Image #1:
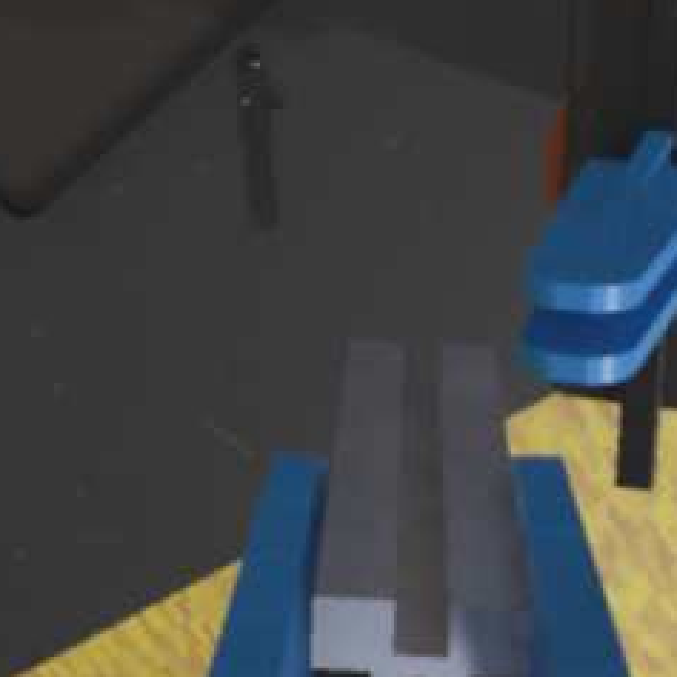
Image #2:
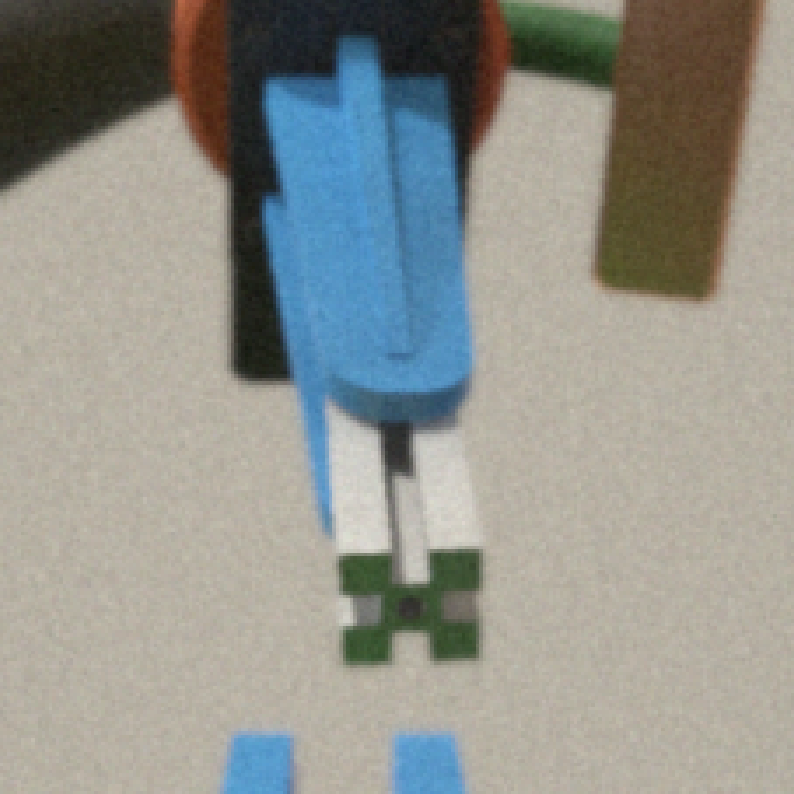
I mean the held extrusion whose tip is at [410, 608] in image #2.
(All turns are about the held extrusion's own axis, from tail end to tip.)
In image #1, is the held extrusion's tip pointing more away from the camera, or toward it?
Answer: Away

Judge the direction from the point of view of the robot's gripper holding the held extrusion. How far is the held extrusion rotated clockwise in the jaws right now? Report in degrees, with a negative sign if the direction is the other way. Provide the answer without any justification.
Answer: 4
